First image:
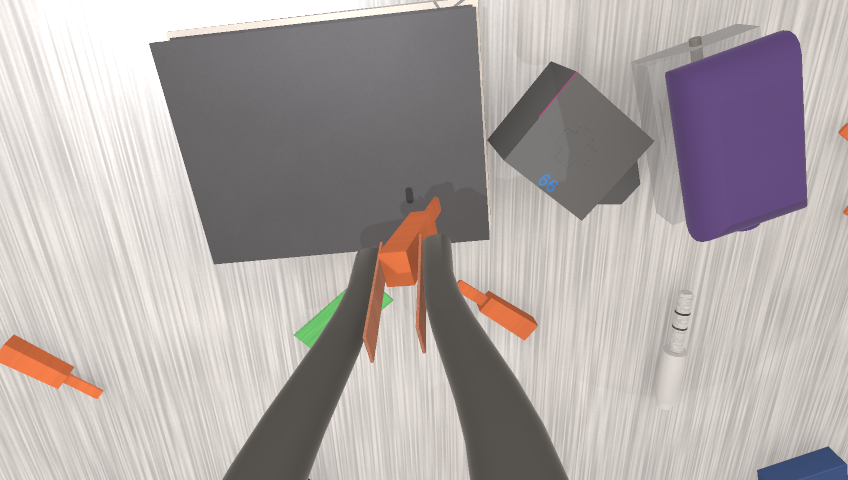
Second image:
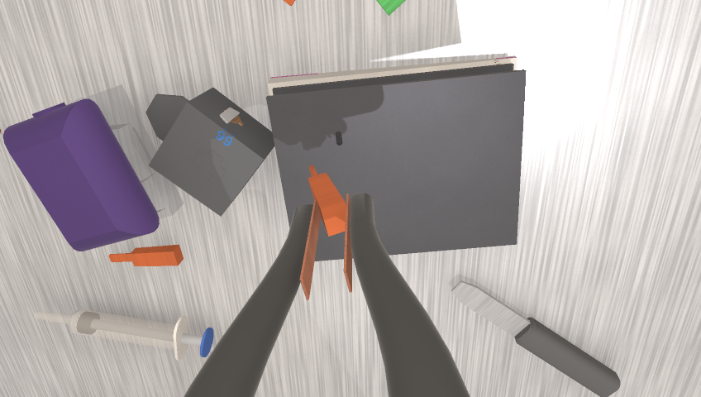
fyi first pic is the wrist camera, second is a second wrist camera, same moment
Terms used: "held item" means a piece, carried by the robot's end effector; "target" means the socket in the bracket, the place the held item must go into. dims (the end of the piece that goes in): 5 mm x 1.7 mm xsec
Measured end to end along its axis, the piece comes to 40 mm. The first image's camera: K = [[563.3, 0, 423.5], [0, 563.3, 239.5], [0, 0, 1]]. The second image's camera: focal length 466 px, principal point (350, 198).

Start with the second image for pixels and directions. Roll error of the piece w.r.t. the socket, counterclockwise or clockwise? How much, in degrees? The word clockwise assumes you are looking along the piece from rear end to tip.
Counterclockwise, 7°
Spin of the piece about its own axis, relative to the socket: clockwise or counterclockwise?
Counterclockwise
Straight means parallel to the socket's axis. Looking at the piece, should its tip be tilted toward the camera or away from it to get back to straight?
toward
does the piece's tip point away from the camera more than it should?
yes
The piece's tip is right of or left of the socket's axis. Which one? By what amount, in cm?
Left, 0.8 cm
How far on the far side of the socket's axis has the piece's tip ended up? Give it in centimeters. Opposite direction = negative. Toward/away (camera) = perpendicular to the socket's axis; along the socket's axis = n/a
+0.7
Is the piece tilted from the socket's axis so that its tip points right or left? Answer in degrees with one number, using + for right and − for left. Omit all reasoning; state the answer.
-14
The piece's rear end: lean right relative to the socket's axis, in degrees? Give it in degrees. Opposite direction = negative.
+14
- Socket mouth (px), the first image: (409, 195)
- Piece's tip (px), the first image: (437, 203)
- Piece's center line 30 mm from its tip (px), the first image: (408, 250)
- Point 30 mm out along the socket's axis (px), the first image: (406, 233)
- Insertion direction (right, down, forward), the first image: [0.01, -0.42, 0.91]
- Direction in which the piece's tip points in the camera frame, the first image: [0.26, -0.43, 0.86]
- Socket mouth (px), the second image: (338, 138)
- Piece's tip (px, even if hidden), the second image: (312, 171)
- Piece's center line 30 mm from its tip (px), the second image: (329, 205)
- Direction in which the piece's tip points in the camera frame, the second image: [-0.24, -0.39, 0.89]
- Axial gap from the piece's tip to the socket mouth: 2.1 cm
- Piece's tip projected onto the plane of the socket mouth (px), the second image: (316, 151)
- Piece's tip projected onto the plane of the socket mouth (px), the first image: (436, 180)
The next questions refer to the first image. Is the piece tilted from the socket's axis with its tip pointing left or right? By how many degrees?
Right, 14°
